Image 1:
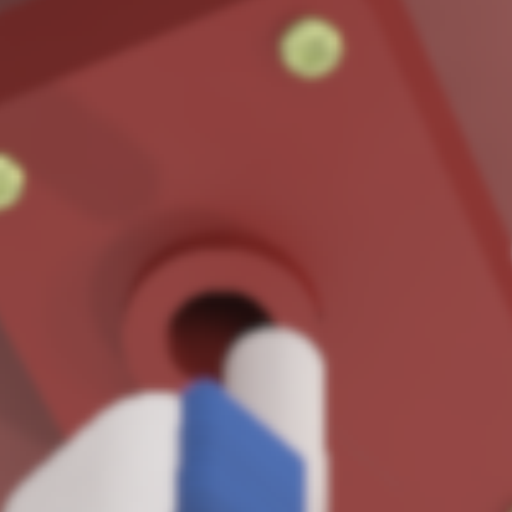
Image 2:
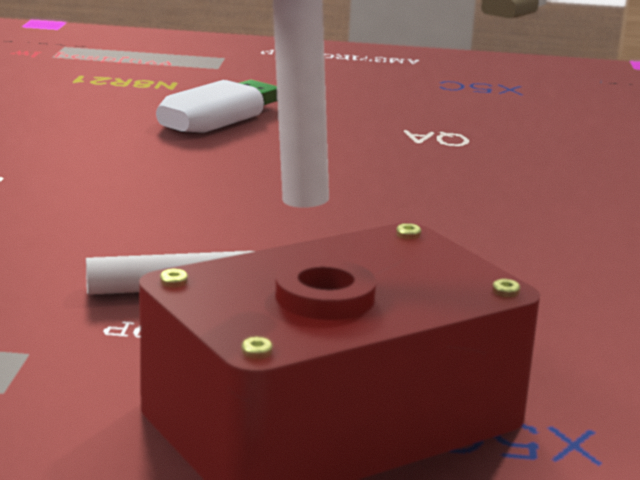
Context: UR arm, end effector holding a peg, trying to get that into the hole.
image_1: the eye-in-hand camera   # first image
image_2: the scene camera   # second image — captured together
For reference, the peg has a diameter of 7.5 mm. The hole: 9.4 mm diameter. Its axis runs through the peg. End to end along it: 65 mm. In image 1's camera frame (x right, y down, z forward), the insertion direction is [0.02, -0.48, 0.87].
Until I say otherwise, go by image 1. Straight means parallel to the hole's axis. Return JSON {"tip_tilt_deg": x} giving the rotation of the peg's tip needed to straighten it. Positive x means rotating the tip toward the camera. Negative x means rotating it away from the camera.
{"tip_tilt_deg": 5}
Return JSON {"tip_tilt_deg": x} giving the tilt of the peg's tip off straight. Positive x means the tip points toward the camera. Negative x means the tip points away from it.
{"tip_tilt_deg": -5}
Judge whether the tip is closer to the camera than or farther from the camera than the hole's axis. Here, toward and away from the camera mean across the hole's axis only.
closer
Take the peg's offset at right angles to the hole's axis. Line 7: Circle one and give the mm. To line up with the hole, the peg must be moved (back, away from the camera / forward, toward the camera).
Back, away from the camera, 3 mm
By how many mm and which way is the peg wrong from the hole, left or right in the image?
4 mm right
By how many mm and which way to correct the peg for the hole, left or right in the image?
4 mm left
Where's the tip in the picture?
[274, 374]
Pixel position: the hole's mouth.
[221, 339]
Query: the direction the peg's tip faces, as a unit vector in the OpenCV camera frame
[0.03, -0.41, 0.91]
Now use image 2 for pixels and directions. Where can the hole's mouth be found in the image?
[326, 278]
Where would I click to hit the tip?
[305, 198]
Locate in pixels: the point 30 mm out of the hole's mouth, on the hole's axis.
[335, 99]
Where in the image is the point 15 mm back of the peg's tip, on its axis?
[302, 109]
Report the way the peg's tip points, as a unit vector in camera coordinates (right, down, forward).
[0.03, 0.92, 0.40]
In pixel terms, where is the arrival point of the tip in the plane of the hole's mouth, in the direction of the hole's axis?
[302, 267]
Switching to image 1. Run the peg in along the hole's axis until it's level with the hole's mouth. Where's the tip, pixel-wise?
[275, 303]
